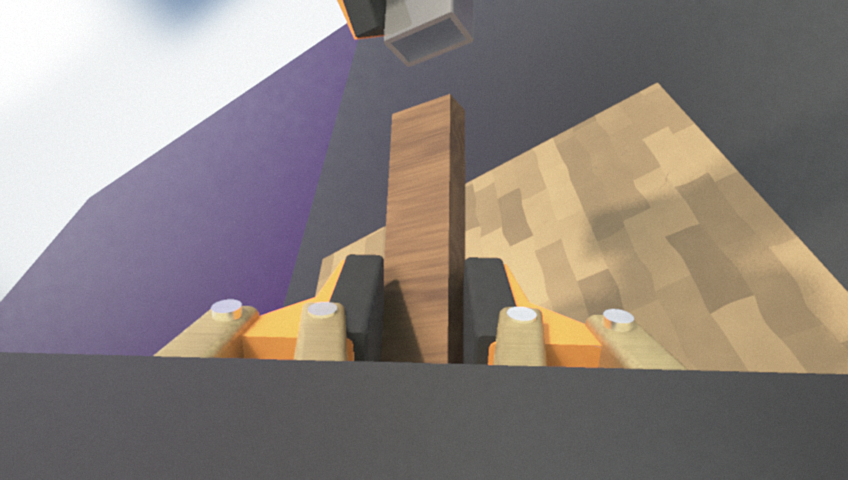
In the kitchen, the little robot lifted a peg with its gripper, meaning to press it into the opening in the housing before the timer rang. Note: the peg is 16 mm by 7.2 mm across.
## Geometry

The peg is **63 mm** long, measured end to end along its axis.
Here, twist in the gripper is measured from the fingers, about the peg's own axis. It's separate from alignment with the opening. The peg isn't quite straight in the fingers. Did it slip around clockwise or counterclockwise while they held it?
It slipped around counterclockwise, 32 degrees.
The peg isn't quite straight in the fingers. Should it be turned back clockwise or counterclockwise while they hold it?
It should be turned back clockwise, 32 degrees.
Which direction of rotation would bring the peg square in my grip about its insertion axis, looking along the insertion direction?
Clockwise
